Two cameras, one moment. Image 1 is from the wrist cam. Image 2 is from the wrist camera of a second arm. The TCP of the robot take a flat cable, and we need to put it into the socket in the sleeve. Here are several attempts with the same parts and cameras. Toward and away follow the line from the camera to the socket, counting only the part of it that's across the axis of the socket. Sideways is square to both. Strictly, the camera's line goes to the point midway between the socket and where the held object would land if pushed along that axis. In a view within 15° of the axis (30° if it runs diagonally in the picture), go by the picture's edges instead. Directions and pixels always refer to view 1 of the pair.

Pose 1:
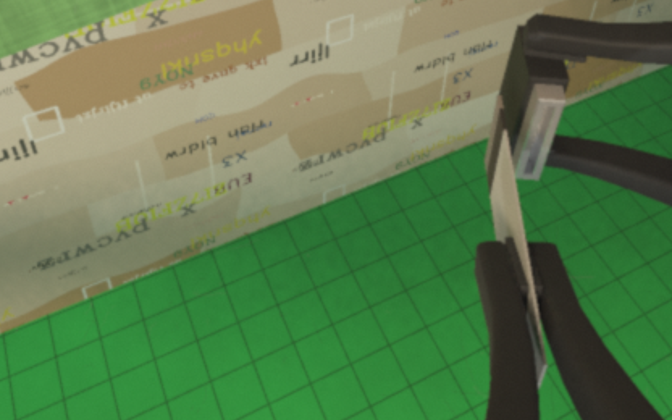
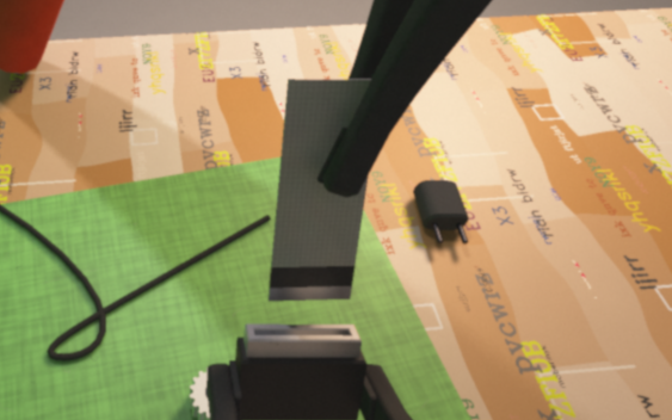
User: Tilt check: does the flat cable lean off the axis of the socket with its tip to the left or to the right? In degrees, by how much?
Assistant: 0°
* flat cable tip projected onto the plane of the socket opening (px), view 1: (492, 126)

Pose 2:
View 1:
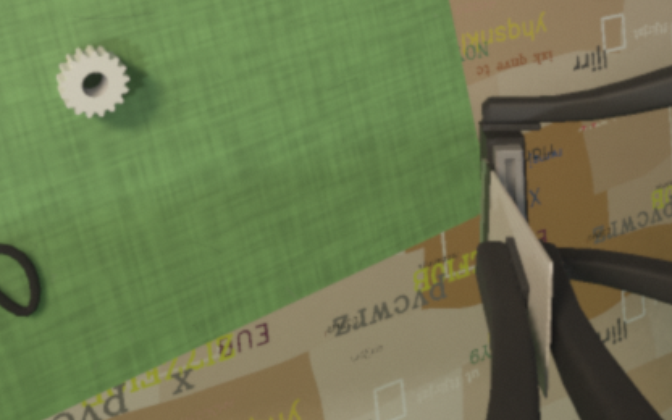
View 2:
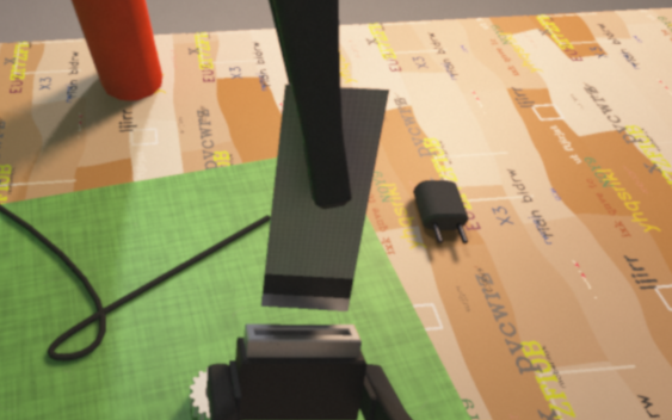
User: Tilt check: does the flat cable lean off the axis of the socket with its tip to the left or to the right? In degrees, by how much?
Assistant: 4° left
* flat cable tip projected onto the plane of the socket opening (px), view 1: (481, 201)

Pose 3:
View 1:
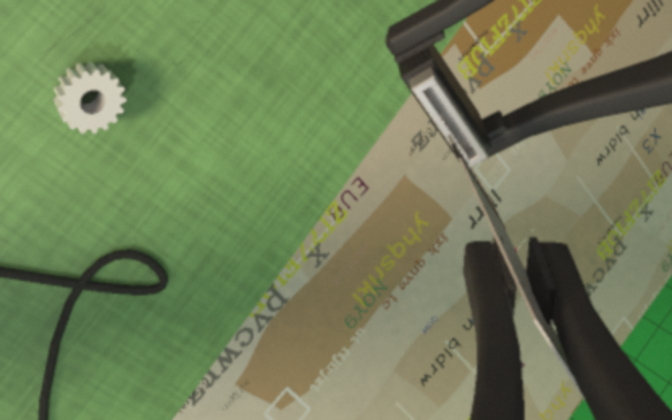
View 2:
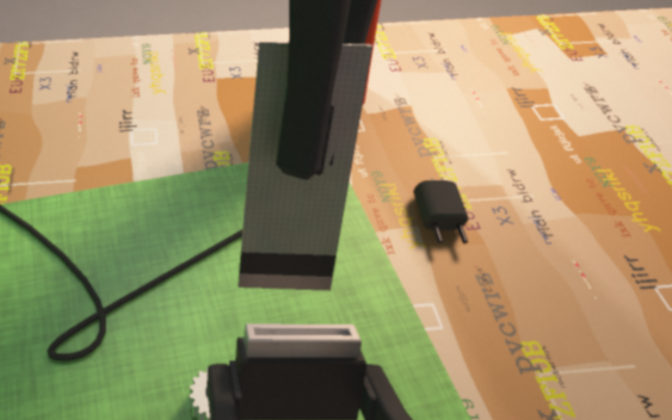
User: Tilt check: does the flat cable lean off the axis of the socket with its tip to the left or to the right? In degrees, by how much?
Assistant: 4° left
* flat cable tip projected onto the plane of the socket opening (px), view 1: (461, 141)

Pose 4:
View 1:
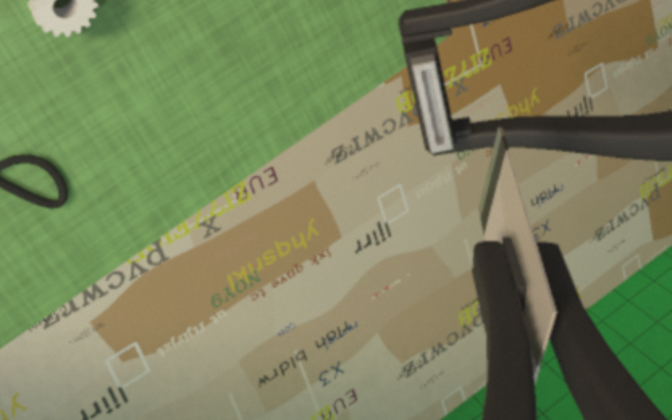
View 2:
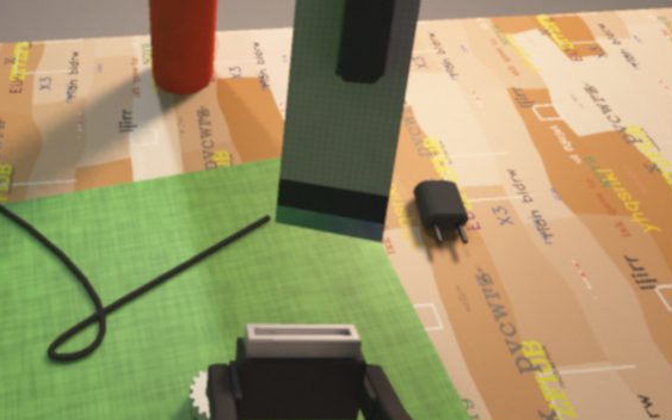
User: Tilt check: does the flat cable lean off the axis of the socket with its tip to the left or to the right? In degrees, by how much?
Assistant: 2° right
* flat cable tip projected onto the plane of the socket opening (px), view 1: (469, 102)

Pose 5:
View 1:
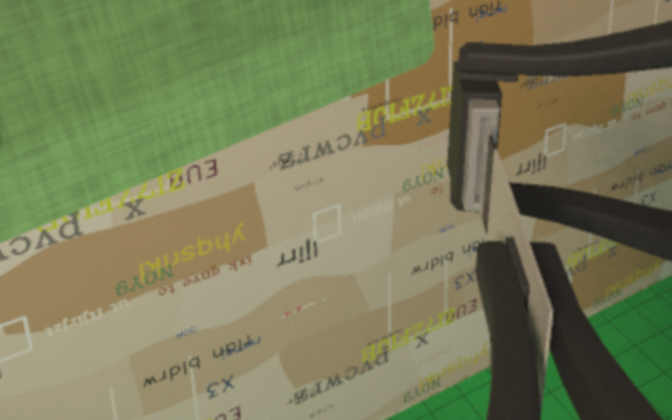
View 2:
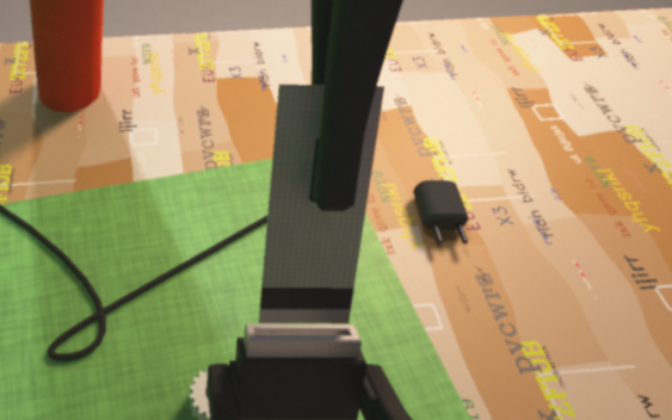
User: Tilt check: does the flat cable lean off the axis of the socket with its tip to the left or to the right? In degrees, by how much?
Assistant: 0°
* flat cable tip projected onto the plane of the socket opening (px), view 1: (482, 162)

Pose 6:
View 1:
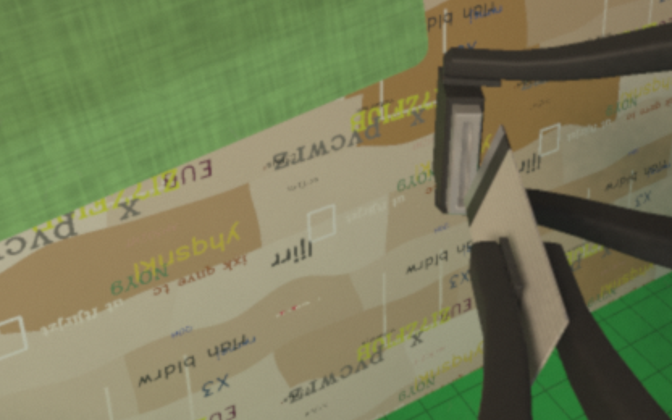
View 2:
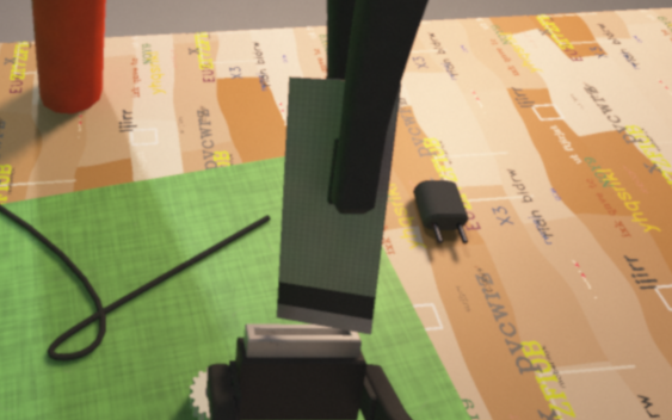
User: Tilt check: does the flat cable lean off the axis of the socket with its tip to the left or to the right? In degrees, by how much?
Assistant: 1° right
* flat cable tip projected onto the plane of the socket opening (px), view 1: (480, 152)
